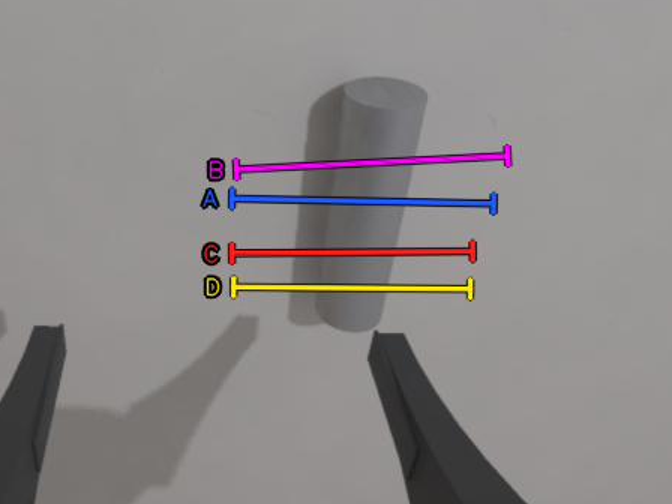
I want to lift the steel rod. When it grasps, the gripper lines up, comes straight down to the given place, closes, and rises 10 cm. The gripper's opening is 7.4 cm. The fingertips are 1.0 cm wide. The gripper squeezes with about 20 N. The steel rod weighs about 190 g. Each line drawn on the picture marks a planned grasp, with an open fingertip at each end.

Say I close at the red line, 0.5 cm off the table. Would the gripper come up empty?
No.
